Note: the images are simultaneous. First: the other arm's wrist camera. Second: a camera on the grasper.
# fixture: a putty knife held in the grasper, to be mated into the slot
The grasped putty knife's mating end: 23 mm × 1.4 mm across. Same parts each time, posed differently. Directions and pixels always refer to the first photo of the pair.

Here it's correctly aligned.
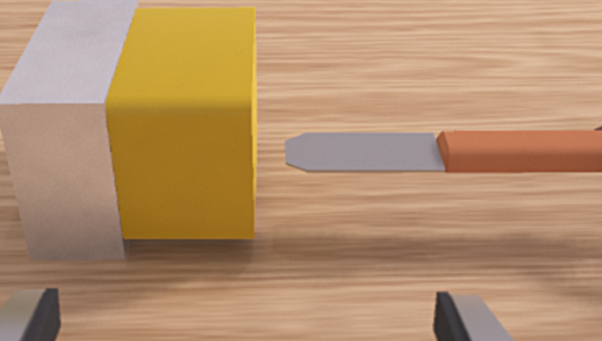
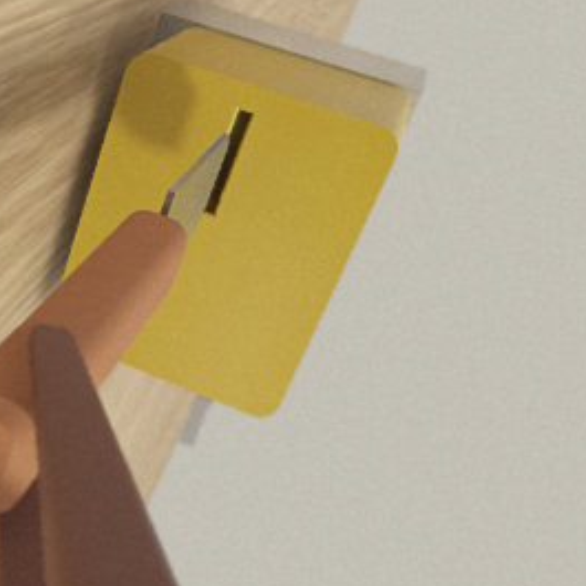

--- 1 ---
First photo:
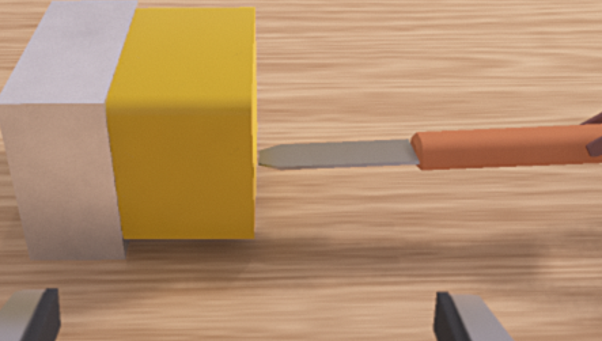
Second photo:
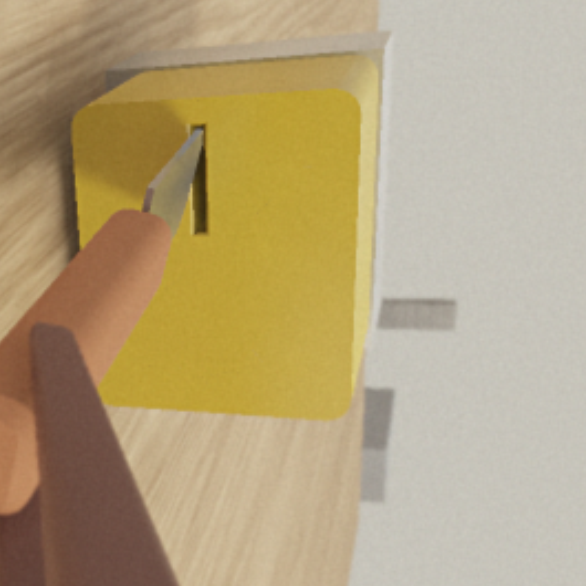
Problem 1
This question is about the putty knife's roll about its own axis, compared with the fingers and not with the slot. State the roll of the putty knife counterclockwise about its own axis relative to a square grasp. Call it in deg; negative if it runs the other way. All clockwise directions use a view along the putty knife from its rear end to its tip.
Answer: +5.2
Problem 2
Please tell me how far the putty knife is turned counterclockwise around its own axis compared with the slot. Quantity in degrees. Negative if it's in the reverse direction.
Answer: -16.1
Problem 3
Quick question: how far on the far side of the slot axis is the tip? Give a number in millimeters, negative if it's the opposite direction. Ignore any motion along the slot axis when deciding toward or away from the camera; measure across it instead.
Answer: -1
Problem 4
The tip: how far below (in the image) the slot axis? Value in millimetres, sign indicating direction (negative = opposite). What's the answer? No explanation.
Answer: +2
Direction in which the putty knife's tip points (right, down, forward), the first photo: [-1.00, 0.05, 0.04]

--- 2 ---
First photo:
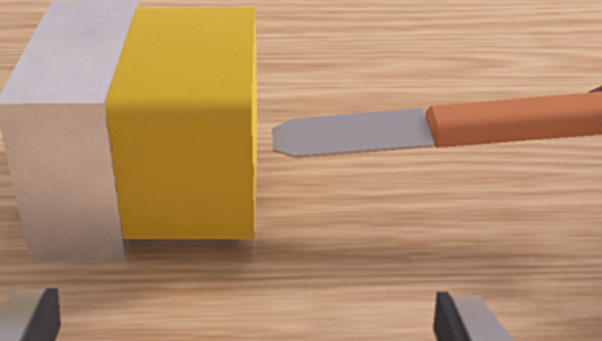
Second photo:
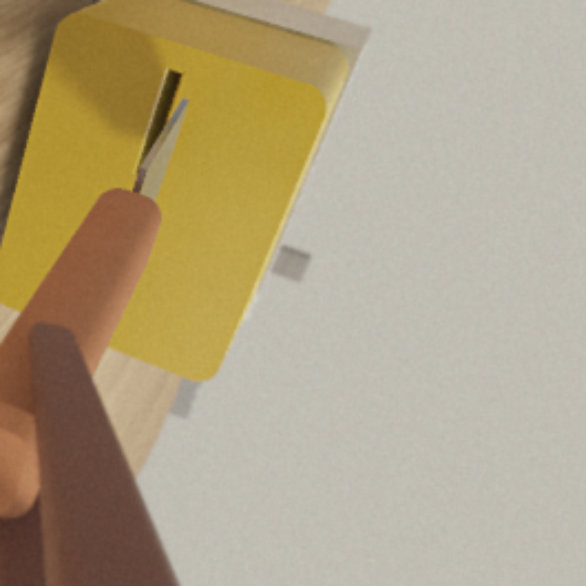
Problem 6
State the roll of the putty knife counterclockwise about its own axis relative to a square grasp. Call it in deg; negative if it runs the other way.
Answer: +0.2
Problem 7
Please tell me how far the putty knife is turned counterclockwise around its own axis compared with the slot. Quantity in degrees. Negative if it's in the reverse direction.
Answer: 0.0
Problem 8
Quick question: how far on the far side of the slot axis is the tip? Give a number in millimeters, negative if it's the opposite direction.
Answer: -3
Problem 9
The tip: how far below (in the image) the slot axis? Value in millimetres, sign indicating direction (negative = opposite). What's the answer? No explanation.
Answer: -5
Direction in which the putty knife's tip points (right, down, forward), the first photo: [-1.00, 0.08, 0.05]
